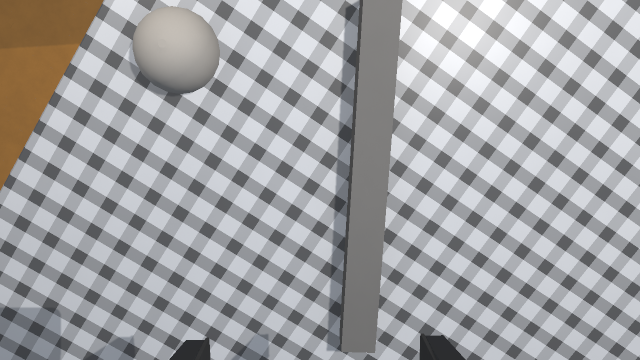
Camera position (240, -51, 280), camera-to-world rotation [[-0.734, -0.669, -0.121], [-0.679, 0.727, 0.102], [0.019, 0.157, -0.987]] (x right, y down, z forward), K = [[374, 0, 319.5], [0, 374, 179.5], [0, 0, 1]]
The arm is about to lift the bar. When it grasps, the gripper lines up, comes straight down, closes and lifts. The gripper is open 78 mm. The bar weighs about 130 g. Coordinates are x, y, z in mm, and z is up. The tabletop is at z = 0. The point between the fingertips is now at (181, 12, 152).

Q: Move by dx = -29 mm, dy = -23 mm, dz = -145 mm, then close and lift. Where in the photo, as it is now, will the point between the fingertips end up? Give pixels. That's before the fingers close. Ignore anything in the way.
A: (362, 239)

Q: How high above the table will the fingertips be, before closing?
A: 7 mm

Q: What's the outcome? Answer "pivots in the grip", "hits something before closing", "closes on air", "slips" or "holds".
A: holds
